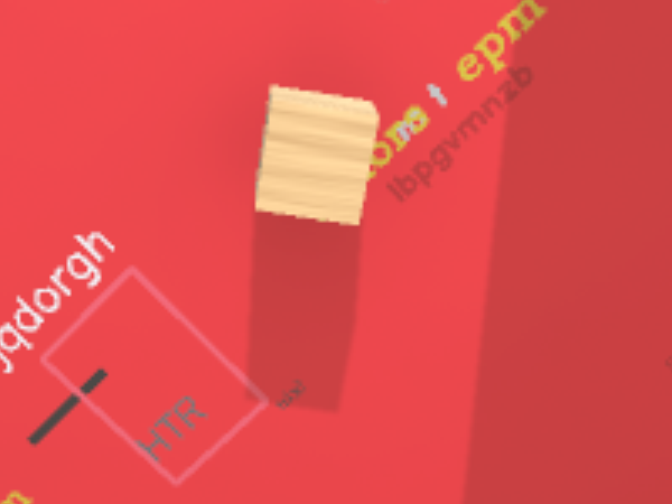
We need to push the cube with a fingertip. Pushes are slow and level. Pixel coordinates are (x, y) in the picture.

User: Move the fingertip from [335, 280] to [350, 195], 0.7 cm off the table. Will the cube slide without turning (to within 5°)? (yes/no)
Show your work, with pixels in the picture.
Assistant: In the picture, it goes mostly up.
The center of mass is at [314, 154].
The push's line passes right of the center of mass.
Pushing up, right of the center of mass, turns it counterclockwise.
Answer: no
